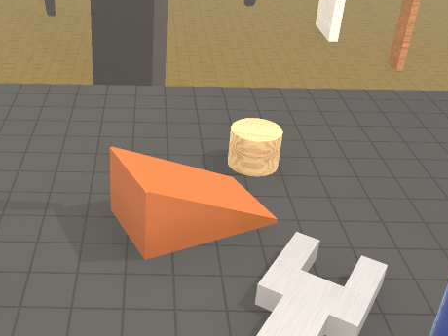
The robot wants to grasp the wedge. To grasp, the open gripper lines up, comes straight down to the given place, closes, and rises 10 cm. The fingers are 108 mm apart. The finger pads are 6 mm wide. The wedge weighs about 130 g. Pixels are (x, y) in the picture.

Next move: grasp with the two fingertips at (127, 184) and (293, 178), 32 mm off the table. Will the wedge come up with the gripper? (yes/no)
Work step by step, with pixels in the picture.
Way in: a finger hits the wedge at (121, 159).
Answer: no
